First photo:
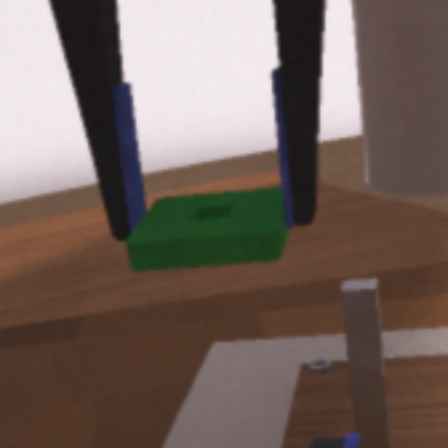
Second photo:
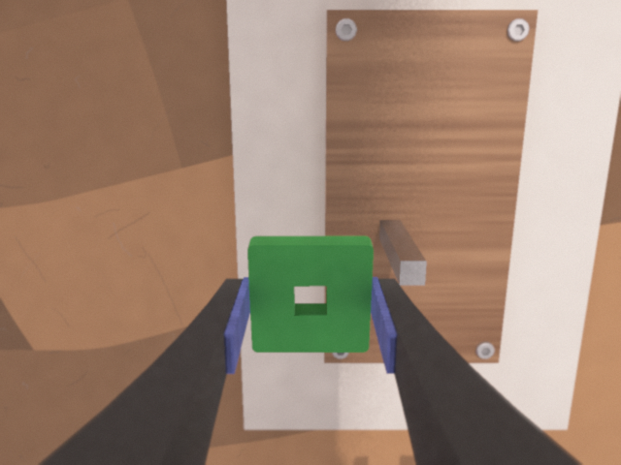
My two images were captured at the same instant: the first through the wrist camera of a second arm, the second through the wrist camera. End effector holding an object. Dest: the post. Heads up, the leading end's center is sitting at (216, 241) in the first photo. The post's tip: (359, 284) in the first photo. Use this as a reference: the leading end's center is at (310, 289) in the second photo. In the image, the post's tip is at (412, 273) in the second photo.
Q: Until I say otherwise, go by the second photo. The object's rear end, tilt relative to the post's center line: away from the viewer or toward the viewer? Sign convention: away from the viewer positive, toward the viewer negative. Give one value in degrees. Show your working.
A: If it were straight, the object would be seen about 22° from end-on
It's seen about 28° from end-on
Its rear end leans 28 - 22 = 6° away from the viewer, so its leading end points toward the viewer
=> +6
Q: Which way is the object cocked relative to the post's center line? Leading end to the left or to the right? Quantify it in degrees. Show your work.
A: Leading end at (310, 289)
10 mm back along its center line: (310, 311)
If it were straight, that would be at (310, 307)
The difference has a component of 1.1 px to the left
At about 4.76 px/mm, that's 1.1 / 4.76 = 0.2 mm
Its rear end leans asin(0.2 / 10) = 1° that way, so its leading end points to the right
=> right, 1 deg
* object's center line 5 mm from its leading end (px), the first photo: (212, 214)
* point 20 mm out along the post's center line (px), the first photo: (350, 176)
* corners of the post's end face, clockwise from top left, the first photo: (342, 280), (377, 278), (376, 288), (341, 290)
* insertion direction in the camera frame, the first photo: [0.06, 0.93, 0.36]
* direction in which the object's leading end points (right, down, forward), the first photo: [0.06, 0.89, 0.44]
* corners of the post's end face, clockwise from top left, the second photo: (400, 261), (426, 261), (424, 285), (399, 285)
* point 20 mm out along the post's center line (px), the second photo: (430, 307)
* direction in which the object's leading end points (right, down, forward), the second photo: [0.00, -0.37, 0.93]
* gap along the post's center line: 10.2 mm
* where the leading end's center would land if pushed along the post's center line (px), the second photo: (310, 273)
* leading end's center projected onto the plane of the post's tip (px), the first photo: (223, 294)
